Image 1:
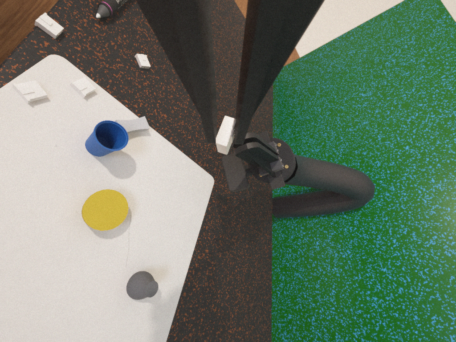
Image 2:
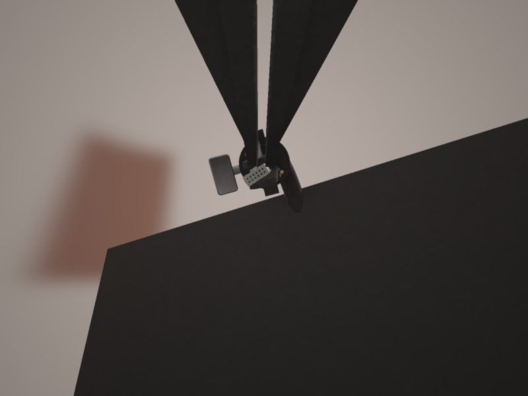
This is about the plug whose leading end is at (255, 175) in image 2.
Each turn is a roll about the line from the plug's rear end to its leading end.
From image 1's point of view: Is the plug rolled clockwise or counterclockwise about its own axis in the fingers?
clockwise

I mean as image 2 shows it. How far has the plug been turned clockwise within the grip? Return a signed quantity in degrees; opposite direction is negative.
-19

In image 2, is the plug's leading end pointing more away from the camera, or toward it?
toward

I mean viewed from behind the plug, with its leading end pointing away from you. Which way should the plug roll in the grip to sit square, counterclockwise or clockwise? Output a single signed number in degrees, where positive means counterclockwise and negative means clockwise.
19
